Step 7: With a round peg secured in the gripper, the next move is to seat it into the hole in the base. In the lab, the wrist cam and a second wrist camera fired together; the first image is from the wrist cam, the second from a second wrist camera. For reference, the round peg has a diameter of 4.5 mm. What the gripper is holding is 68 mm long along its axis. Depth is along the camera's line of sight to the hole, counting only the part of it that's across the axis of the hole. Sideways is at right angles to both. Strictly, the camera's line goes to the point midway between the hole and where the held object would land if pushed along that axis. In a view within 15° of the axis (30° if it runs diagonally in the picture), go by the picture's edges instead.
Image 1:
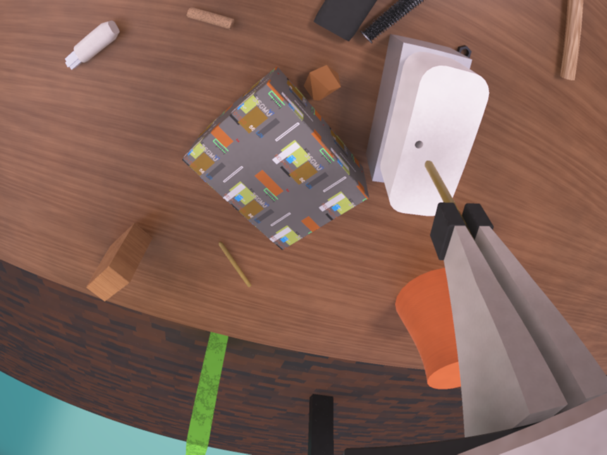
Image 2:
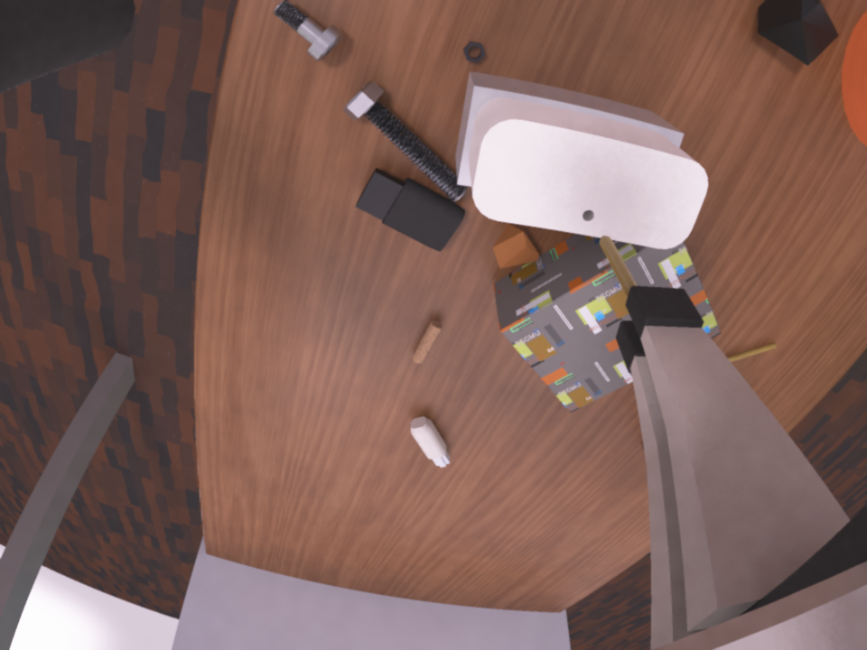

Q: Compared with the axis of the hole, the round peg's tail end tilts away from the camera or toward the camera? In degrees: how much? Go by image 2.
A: Toward, 1°
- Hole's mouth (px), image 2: (588, 215)
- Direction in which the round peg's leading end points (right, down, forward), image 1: [0.02, -0.62, 0.79]
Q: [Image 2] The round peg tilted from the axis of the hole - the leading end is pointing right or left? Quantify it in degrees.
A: 0°
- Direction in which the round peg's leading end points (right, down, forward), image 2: [0.02, -0.61, 0.80]
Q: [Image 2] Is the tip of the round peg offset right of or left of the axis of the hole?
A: Right
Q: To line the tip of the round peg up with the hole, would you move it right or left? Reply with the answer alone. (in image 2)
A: Left
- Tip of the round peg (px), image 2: (603, 237)
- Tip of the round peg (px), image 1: (427, 162)
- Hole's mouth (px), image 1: (419, 144)
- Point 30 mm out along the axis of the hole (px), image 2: (609, 253)
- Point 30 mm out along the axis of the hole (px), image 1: (433, 171)
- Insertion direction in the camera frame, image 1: [0.03, -0.63, 0.78]
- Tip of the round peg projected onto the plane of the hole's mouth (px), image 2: (590, 215)
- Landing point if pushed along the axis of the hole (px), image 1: (418, 146)
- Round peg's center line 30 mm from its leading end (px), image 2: (627, 283)
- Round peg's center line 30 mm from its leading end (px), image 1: (444, 194)
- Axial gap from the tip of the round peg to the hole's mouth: 18.4 mm
